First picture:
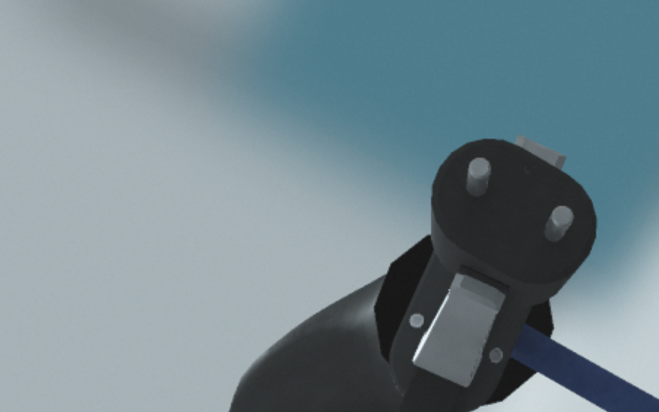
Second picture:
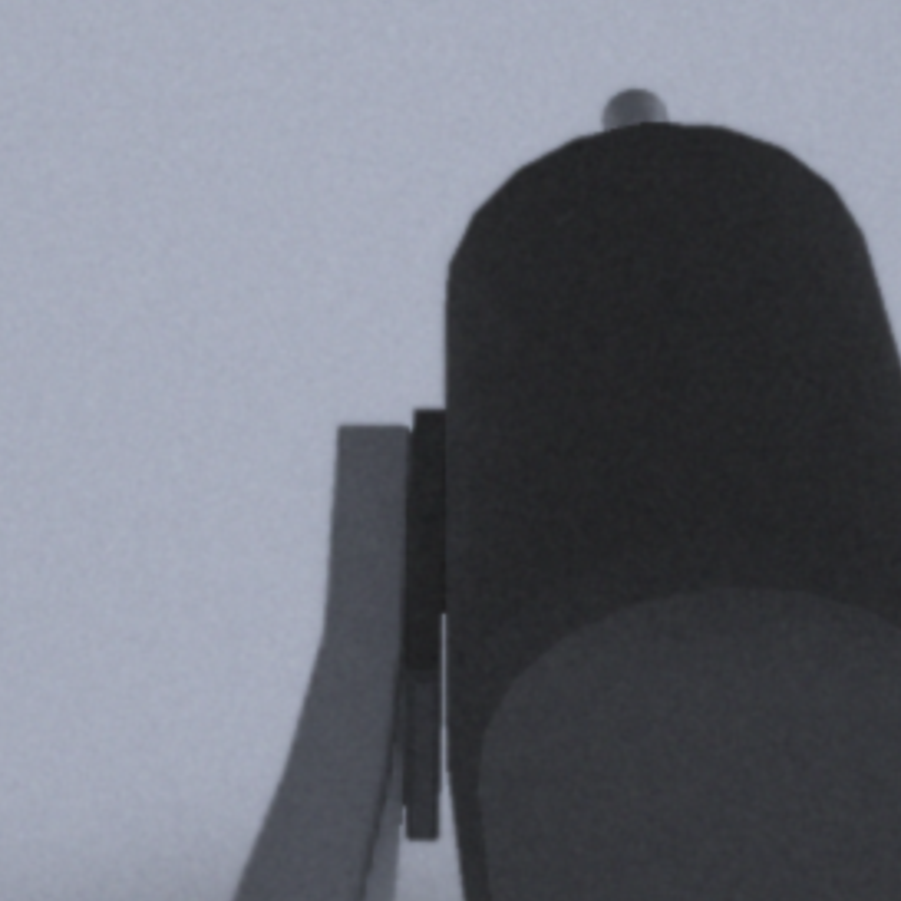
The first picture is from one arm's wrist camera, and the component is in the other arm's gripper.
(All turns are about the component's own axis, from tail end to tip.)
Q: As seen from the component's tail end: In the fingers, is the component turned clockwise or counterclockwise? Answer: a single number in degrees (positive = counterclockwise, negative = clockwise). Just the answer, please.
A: +6.3
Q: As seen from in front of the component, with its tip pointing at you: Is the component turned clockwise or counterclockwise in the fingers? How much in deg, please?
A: clockwise, 6.3°
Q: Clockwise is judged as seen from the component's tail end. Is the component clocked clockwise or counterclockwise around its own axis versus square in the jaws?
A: counterclockwise
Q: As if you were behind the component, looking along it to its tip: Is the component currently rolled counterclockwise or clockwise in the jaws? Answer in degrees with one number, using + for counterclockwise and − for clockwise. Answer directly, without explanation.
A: +6.3
